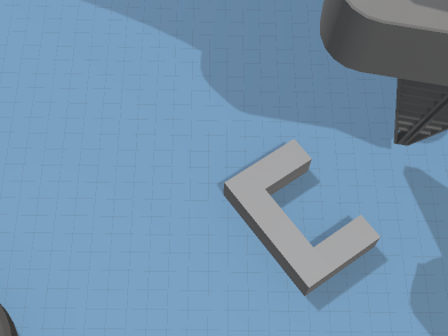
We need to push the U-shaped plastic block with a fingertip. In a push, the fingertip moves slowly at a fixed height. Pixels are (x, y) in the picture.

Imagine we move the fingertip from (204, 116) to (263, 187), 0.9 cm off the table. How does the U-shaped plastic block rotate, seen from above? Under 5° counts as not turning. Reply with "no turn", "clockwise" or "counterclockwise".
no turn
